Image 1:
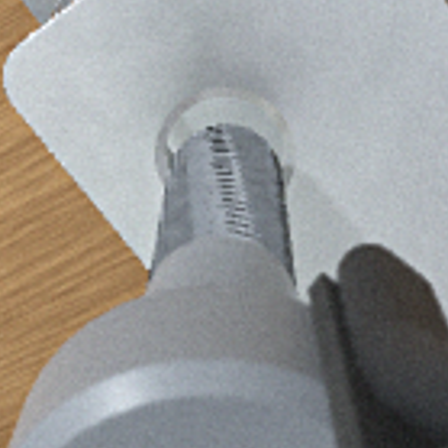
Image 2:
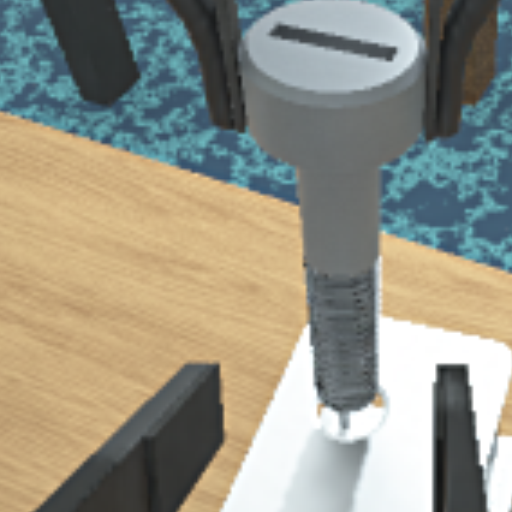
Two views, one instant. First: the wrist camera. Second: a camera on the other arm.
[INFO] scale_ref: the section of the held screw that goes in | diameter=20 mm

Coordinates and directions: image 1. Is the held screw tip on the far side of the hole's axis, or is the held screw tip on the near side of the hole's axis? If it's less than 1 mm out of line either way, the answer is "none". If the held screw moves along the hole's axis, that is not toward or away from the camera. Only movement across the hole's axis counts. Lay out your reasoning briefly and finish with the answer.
Image 1: leading end at (225, 178), hole at (225, 156)
Image 2: leading end at (347, 388), hole at (350, 406)
Let g be the gap along the axis, d the offset away from image 1's camera, and s the offset to the right in image 1
s ≈ 0.3 mm
In image 1 it looks 3.8 mm out along the axis: 0.34 g + 0.94 d = 3.8
In image 2 it looks 5.6 mm out along the axis: 0.54 g - 0.35 d - 0.76 s = 5.6
Solving: g = 10.9 mm, d = 0.1 mm
Answer: none
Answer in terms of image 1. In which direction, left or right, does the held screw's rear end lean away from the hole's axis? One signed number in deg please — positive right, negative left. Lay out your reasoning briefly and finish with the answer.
Leading end at (225, 178)
50 mm back along its center line: (222, 284)
If it were straight, that would be at (220, 313)
The difference has a component of 0.5 px right
At about 7.52 px/mm, that's 0.5 / 7.52 = 0.1 mm
Its rear end leans asin(0.1 / 50) = 0° that way
Answer: 0
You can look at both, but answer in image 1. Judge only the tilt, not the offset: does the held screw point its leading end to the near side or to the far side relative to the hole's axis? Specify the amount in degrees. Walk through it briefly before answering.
Leading end at (225, 178)
50 mm back along its center line: (222, 284)
If it were straight, that would be at (220, 313)
The difference has a component of 28.6 px to the near side
At about 6.77 px/mm, that's 28.6 / 6.77 = 4.2 mm
Its rear end leans asin(4.2 / 50) = 5° that way, so its leading end points to the far side
Answer: Far side, 5°
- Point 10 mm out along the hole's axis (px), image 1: (224, 176)
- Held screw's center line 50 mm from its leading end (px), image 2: (342, 274)
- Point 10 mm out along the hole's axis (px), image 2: (347, 389)
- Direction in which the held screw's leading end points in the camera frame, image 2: [-0.06, 0.63, 0.78]
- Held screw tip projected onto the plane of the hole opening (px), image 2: (350, 407)
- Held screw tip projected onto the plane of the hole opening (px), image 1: (226, 156)
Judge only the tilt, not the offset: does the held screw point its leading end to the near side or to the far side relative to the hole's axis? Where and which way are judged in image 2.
Near side
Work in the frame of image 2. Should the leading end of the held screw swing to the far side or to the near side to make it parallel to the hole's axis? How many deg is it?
Far side, 2°
